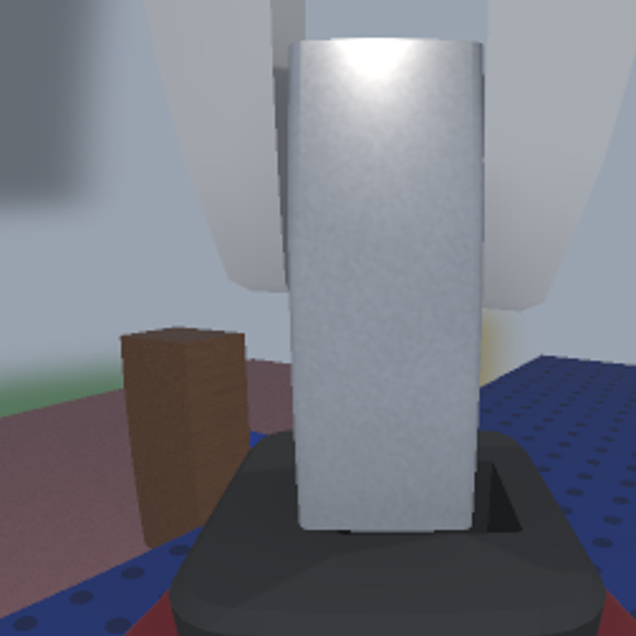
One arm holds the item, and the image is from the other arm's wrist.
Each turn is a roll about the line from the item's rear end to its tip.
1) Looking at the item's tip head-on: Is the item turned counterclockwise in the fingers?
no
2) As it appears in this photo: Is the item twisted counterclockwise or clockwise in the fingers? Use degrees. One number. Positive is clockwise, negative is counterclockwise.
-11
